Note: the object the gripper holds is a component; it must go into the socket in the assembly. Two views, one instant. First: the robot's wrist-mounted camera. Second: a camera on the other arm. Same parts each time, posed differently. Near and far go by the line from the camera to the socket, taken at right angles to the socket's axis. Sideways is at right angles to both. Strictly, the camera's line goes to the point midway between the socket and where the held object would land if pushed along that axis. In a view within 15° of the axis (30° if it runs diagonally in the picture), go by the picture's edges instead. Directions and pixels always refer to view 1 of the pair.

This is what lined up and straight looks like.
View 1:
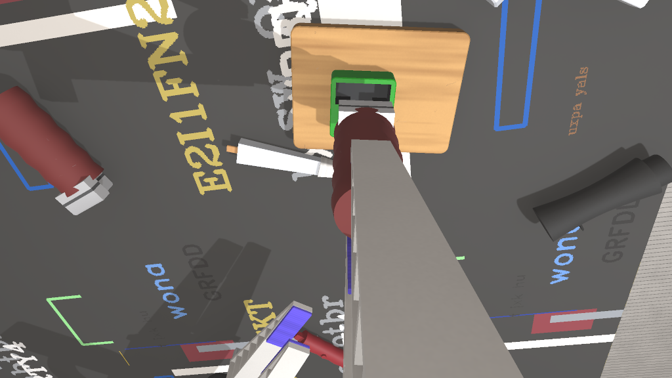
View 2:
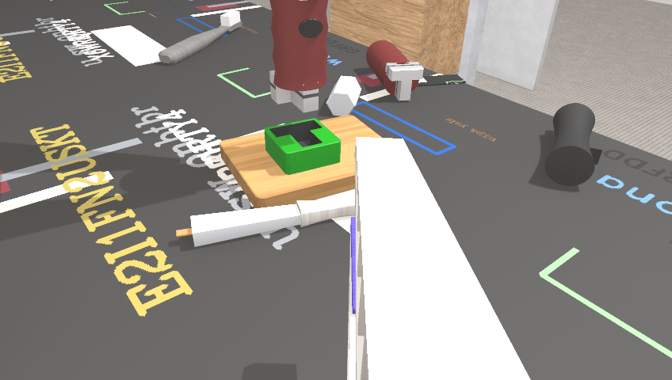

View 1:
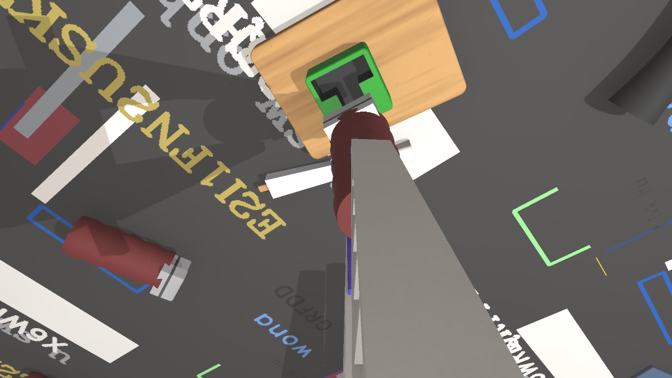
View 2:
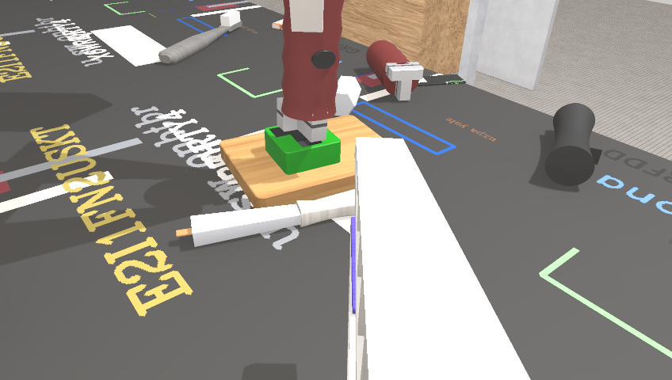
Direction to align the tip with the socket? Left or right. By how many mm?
3 mm left

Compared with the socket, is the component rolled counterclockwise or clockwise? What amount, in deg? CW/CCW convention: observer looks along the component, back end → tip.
1° counterclockwise

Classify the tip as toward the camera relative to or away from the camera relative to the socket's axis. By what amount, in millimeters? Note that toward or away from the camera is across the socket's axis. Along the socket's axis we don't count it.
12 mm away

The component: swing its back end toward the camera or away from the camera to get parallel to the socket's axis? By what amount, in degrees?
0°

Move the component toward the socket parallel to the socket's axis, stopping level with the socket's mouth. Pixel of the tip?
(357, 118)

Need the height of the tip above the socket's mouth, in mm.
7

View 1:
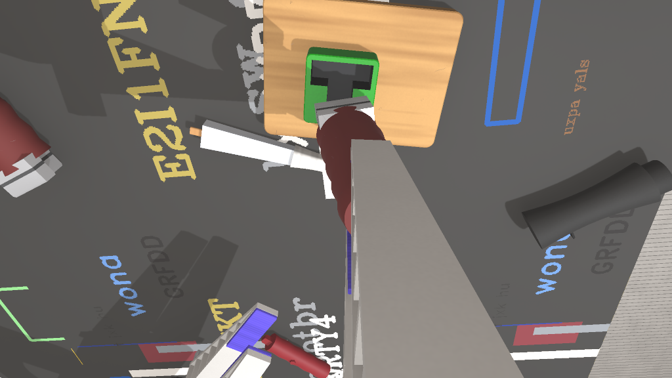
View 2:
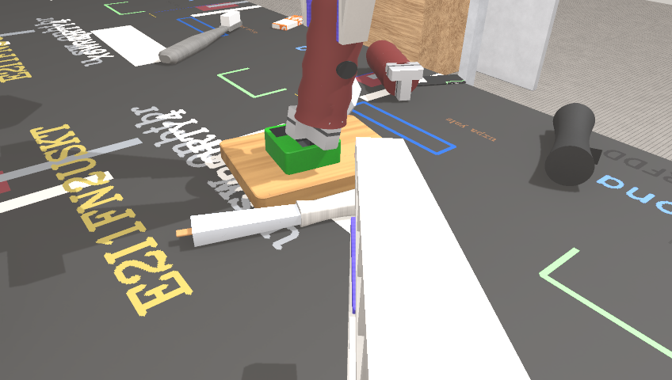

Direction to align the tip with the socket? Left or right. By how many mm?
1 mm left

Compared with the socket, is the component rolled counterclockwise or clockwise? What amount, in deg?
10° counterclockwise

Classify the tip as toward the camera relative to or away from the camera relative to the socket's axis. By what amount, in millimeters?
13 mm away

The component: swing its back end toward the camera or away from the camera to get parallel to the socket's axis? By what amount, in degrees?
1° toward

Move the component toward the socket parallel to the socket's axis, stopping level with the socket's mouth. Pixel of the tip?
(342, 120)

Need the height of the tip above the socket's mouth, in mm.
2

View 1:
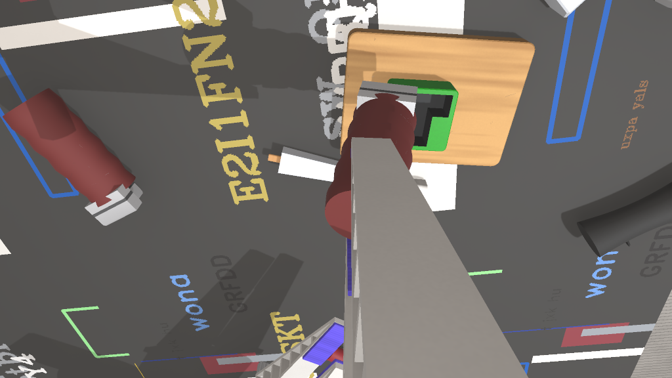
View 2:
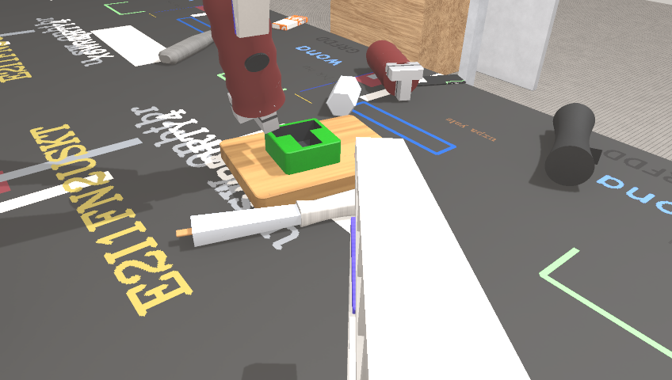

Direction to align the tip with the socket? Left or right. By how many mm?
11 mm right

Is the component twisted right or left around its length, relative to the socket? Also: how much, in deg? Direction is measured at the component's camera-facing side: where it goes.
1° left

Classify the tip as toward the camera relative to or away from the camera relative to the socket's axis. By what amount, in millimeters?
15 mm toward

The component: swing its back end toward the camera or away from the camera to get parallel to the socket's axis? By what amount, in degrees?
3° toward

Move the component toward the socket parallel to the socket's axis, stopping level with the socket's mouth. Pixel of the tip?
(385, 100)

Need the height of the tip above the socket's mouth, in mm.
7

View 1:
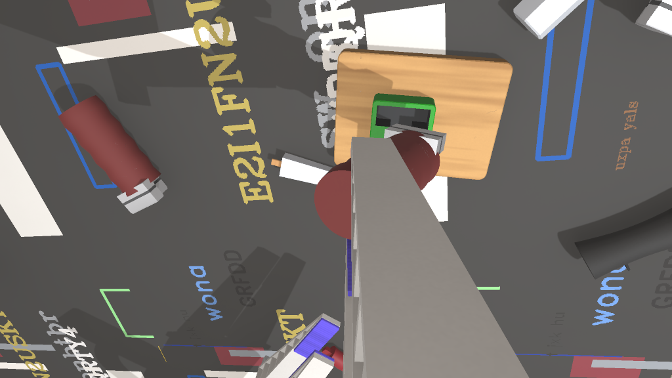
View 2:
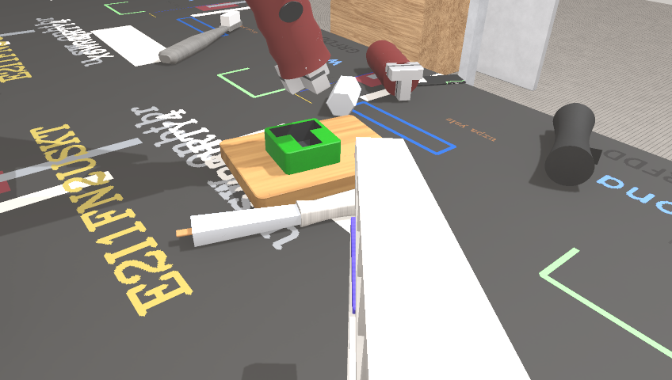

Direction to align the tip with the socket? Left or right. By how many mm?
7 mm left

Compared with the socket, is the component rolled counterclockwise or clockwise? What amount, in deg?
0°

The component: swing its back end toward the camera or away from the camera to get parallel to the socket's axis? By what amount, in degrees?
11° away

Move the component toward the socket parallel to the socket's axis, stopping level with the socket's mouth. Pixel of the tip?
(416, 132)

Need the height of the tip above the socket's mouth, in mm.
24

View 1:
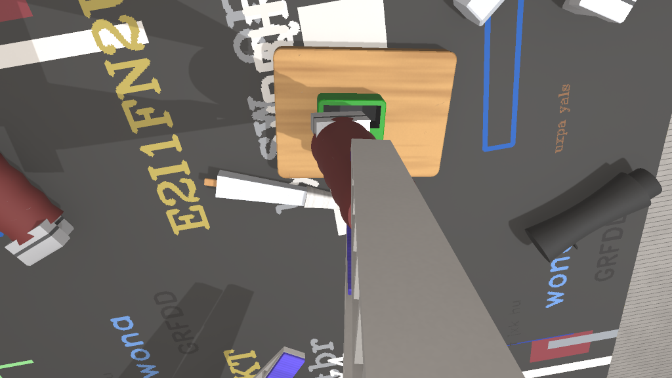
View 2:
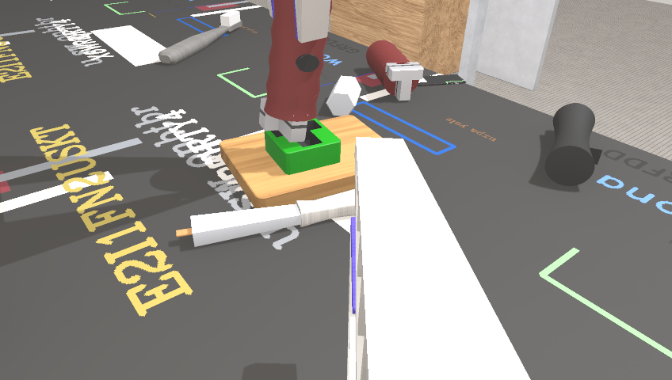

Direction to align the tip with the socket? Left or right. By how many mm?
7 mm right

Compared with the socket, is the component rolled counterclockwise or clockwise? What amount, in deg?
0°

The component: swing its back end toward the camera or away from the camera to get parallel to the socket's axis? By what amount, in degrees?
3° toward

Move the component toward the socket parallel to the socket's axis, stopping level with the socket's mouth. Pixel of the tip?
(334, 133)

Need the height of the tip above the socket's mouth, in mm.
3
